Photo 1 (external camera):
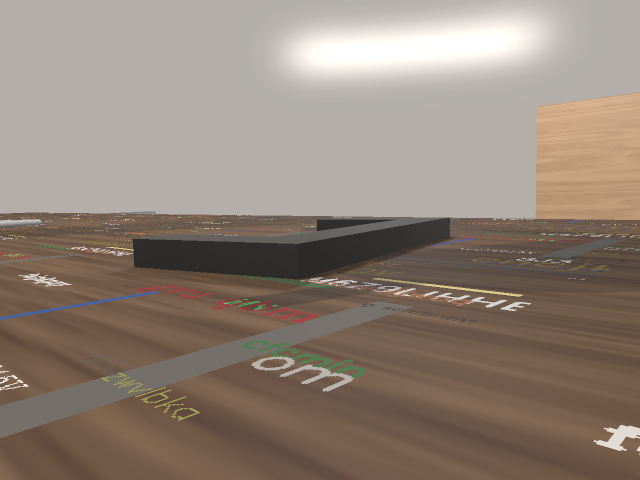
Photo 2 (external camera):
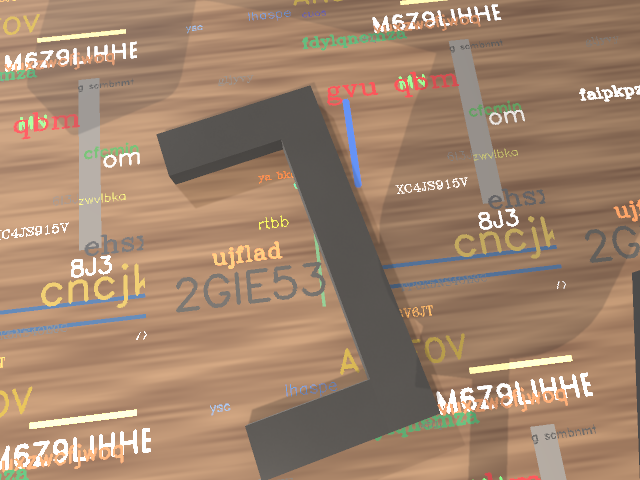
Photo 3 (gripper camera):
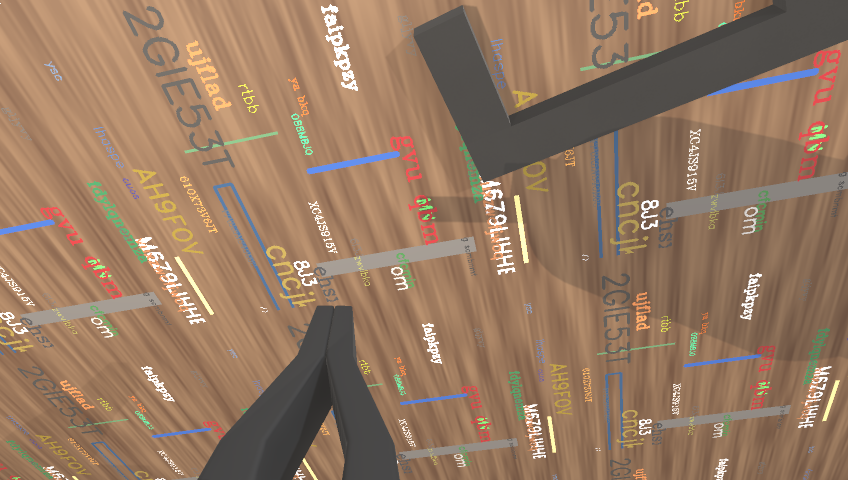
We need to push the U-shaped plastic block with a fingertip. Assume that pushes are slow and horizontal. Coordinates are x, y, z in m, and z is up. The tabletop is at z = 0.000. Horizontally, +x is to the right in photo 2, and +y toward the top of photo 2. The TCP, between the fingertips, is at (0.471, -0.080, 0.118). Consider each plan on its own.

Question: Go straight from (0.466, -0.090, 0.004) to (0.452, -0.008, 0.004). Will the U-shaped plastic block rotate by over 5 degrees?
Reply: No

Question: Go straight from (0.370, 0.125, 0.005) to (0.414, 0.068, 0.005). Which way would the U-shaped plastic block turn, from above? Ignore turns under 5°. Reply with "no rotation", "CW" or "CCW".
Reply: no rotation

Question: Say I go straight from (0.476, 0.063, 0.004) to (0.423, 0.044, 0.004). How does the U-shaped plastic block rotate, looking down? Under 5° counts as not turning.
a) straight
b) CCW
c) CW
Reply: b

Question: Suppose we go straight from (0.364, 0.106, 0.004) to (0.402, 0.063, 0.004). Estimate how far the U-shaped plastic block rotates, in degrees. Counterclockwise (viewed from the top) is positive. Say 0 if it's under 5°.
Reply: 0

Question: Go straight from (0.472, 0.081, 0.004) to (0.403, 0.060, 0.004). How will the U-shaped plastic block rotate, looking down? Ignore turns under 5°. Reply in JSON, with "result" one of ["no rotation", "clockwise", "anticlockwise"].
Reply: {"result": "anticlockwise"}

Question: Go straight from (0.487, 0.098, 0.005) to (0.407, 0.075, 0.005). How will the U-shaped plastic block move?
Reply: It slides, and turns counterclockwise by about 30° (seen from above).

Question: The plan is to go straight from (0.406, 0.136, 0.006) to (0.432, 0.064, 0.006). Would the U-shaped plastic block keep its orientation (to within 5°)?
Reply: Yes.

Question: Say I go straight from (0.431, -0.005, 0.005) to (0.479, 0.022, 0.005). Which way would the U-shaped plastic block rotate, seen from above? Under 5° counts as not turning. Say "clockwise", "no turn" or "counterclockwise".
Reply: counterclockwise

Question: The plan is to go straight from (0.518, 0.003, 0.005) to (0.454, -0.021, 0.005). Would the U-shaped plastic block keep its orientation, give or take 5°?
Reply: No.

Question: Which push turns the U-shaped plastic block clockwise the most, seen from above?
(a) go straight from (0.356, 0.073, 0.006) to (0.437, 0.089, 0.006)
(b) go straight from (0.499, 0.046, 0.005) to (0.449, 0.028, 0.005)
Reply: (a)
